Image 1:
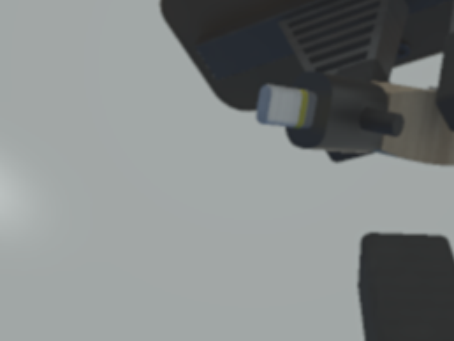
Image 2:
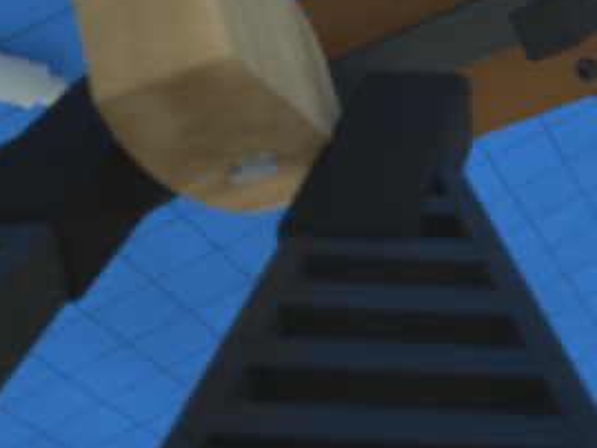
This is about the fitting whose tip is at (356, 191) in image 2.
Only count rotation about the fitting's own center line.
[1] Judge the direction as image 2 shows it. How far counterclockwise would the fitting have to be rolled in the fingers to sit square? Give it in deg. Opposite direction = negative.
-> -25
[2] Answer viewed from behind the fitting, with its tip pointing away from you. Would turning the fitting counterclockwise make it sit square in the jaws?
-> no
